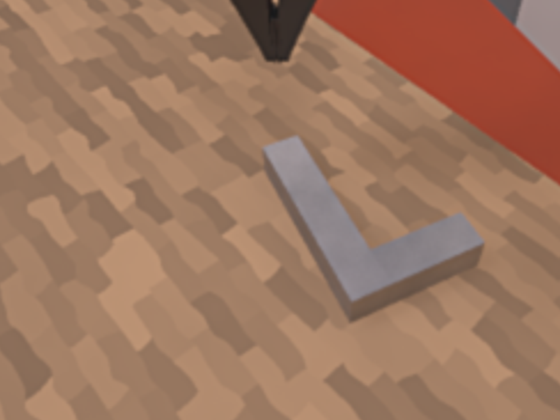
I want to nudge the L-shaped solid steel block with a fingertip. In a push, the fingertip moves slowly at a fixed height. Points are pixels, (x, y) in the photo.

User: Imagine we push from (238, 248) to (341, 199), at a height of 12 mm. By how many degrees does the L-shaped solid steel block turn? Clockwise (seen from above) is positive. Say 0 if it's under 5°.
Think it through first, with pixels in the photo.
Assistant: In the photo, it goes mostly right.
The center of mass is at (355, 233). Projected to the push's height, it's at (355, 228).
The push's line passes above the center of mass.
Pushing right, above the center of mass, turns it clockwise.
Answer: 28
